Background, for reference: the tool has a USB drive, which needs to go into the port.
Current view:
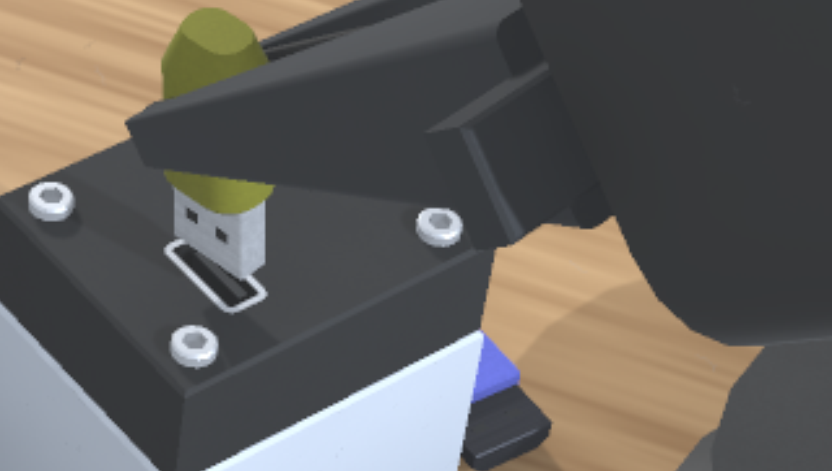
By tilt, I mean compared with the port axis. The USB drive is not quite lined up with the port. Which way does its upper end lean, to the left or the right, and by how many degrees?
To the left, 6°
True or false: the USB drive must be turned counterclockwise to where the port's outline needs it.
False
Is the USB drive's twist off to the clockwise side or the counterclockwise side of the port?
counterclockwise
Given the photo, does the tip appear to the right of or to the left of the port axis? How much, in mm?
0.2 mm right
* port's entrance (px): (215, 271)
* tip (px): (219, 249)
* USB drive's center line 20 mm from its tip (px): (218, 131)
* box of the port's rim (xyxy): [170, 235, 260, 309]
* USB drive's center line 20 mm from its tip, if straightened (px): (234, 132)
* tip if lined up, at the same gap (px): (218, 244)
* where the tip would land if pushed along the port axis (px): (216, 277)
